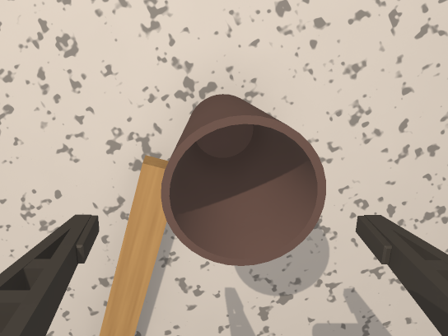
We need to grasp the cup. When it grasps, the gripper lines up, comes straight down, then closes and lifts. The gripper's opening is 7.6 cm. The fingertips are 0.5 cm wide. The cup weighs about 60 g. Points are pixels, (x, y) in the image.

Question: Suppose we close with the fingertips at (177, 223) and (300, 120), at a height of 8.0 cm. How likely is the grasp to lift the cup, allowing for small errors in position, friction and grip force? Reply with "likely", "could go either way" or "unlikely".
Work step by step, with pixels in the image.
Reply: Way in: clear.
The fingers overlap it by 2.2 cm from their tips.
Width at the pads: 6.5 cm
Once gripped, the pads press on it about 5° from head-on.
Weight: about 60 g
Center of mass: (230, 152), 0.3 cm horizontally from the middle of where it's gripped
The pads can hold that.
Answer: likely
